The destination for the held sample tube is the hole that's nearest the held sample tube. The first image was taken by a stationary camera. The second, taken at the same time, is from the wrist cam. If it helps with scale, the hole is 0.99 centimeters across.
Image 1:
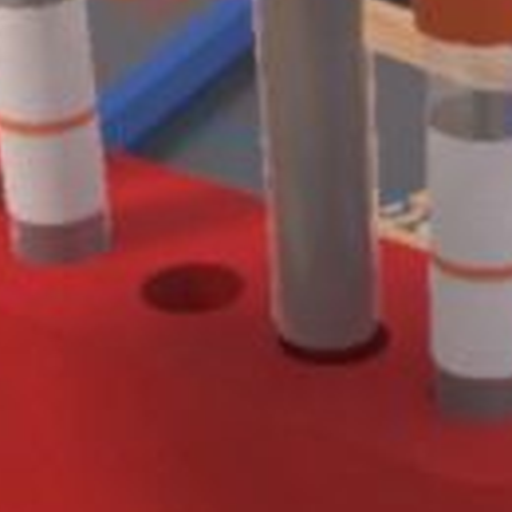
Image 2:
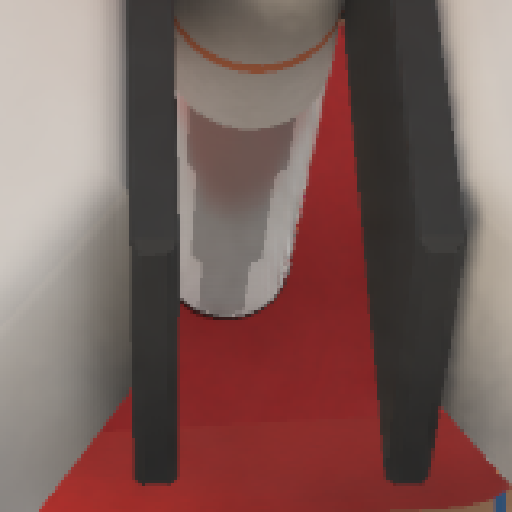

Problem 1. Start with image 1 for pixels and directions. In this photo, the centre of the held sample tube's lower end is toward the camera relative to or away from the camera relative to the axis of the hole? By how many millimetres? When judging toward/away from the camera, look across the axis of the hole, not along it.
toward, 1 mm
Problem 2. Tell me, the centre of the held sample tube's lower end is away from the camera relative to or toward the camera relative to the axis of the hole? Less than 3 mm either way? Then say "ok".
ok
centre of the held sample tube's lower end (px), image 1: (328,325)
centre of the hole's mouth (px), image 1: (333,338)
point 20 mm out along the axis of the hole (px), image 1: (323,128)
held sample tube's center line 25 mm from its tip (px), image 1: (314,55)
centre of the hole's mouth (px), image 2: (224,255)
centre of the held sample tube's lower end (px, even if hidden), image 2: (225,257)
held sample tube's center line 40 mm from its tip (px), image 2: (247,62)
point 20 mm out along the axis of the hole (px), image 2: (233,170)
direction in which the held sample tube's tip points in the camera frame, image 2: [0.03, 0.39, 0.92]
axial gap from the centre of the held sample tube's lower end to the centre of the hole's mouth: 2 mm
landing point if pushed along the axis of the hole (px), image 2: (225,264)
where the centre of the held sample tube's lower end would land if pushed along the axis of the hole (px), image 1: (329,341)
